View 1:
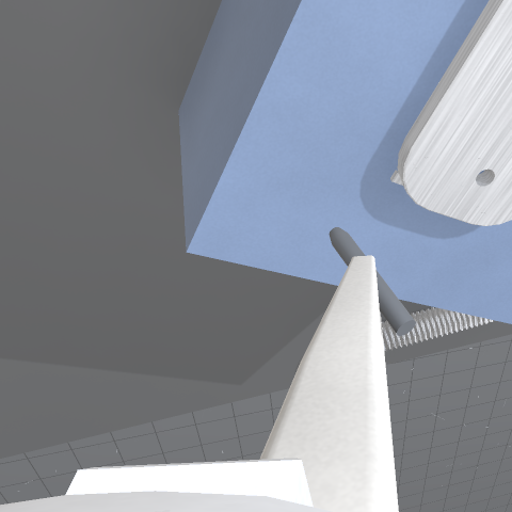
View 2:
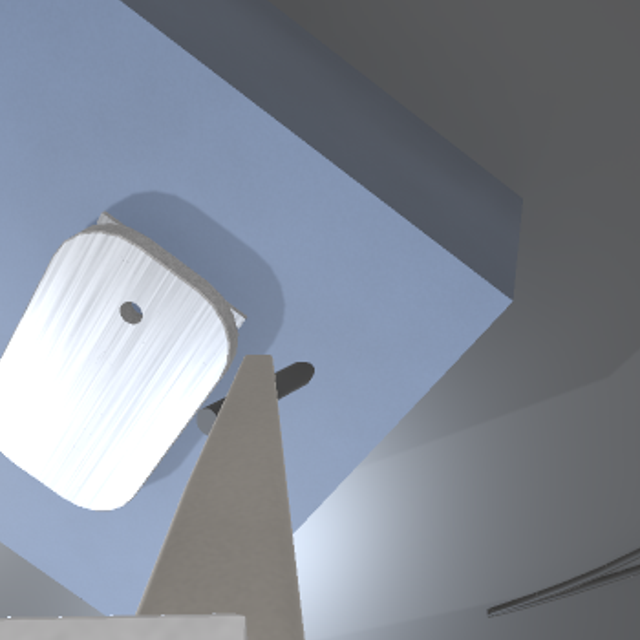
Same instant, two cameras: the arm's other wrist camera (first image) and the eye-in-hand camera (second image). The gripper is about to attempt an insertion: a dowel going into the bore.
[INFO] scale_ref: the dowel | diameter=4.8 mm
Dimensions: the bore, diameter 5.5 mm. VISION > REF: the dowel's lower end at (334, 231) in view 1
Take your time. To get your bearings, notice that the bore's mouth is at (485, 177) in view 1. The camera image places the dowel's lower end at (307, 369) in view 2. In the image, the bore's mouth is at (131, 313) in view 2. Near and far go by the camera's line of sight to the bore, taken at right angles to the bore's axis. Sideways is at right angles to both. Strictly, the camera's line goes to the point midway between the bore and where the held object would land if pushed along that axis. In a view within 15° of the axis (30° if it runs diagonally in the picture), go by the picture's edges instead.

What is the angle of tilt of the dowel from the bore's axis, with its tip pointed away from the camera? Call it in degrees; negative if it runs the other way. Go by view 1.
-13.4

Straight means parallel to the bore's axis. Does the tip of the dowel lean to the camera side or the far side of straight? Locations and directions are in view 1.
It leans to the camera side, by 13.4°.

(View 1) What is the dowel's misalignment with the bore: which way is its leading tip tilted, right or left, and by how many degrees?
Left, 12.2 degrees

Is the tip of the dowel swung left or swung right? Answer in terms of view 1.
It's swung left.

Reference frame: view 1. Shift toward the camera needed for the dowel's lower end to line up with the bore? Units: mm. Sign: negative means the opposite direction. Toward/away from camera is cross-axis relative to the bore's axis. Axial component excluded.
-16.2

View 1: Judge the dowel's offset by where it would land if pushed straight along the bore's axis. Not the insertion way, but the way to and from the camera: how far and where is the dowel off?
16.2 mm too close to the camera
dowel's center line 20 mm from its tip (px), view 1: (377, 289)
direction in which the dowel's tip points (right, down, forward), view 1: [-0.54, -0.66, 0.52]
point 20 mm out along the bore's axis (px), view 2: (85, 352)
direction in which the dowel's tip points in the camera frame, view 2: [0.51, -0.25, 0.83]
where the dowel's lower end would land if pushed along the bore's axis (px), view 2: (321, 345)
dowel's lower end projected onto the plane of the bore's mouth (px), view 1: (325, 204)

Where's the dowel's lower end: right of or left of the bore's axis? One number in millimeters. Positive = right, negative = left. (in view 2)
35.3
